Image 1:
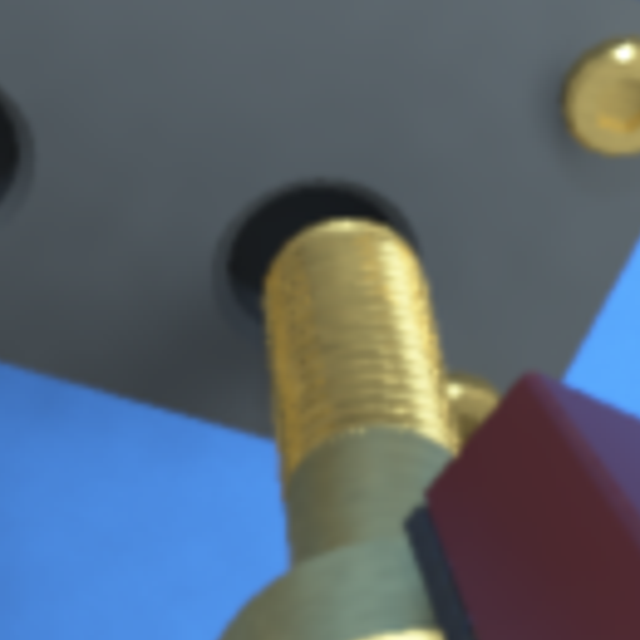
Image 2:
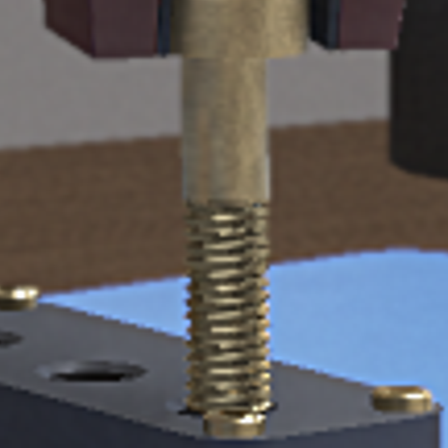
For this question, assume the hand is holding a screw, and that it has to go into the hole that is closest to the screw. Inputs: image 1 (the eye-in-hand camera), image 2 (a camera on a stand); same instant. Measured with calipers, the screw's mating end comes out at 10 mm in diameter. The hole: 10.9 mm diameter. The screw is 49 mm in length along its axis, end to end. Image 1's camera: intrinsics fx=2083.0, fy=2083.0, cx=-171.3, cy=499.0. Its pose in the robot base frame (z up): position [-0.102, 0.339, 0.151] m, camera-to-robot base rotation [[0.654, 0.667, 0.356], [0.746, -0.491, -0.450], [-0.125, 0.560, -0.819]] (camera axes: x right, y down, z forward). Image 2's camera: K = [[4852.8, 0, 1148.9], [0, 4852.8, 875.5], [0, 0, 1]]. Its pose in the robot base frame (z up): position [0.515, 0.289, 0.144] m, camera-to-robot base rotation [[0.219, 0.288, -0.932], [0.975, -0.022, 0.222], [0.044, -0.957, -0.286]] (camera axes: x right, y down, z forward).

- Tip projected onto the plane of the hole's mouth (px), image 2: (228, 409)
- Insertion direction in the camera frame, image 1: [0.13, -0.56, 0.82]
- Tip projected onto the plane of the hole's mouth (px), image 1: (343, 285)

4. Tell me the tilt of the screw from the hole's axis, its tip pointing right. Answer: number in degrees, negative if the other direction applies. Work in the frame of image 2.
0.2
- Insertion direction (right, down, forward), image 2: [-0.04, 0.96, 0.29]

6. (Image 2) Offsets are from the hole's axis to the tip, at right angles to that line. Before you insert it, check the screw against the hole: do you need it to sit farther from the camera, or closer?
Farther
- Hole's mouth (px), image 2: (220, 406)
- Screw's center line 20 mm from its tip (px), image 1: (369, 459)
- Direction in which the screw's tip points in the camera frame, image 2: [-0.04, 0.96, 0.28]
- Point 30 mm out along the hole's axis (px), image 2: (217, 145)

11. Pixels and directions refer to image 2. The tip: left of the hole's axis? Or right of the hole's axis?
Right
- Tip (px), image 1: (343, 287)
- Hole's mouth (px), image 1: (315, 272)
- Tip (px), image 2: (228, 408)
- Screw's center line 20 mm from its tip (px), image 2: (226, 234)
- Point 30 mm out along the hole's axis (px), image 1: (353, 546)

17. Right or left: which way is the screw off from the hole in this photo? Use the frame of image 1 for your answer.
It's off to the right.

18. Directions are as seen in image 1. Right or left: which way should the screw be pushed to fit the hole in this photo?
It should be pushed to the left.

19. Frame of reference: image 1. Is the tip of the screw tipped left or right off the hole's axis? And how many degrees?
Right, 0.3°
